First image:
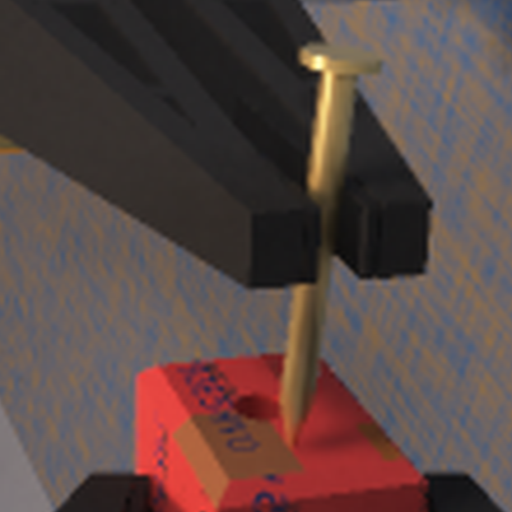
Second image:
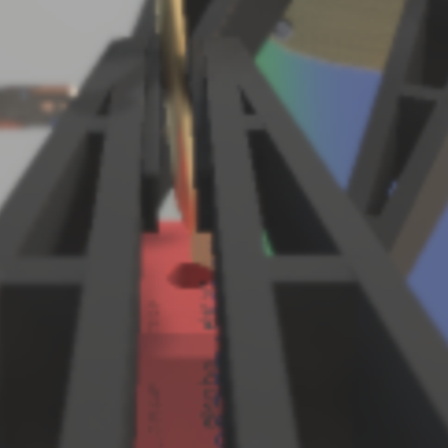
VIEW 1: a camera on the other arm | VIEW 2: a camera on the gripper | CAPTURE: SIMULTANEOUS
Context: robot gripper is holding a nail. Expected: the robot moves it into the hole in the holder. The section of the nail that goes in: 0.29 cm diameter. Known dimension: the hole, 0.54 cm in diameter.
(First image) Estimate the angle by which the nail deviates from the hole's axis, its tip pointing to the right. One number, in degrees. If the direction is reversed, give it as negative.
-4.0
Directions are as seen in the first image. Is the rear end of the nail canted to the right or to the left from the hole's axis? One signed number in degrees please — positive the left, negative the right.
-4.0
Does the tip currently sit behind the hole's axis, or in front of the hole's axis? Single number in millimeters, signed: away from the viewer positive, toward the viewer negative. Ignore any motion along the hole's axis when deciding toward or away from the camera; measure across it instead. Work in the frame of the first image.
-8.0
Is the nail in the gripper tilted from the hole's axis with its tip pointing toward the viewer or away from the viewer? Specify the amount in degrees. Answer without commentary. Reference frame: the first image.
2.6 deg toward
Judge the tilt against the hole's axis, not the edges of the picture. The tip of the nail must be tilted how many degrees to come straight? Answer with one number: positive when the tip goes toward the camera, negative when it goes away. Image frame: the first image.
-2.6°
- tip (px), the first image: (290, 448)
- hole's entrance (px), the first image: (262, 407)
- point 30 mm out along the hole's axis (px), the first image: (276, 81)
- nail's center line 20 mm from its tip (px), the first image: (319, 225)
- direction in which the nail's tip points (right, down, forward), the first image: [-0.12, 0.93, 0.35]
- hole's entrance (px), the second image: (189, 275)
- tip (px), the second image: (190, 234)
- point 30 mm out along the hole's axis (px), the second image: (188, 23)
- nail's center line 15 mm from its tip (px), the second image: (179, 119)
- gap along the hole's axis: 0.2 mm
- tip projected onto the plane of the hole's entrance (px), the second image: (190, 236)
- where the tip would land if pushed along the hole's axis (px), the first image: (290, 450)
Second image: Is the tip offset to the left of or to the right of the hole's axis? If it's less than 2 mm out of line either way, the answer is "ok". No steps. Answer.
ok
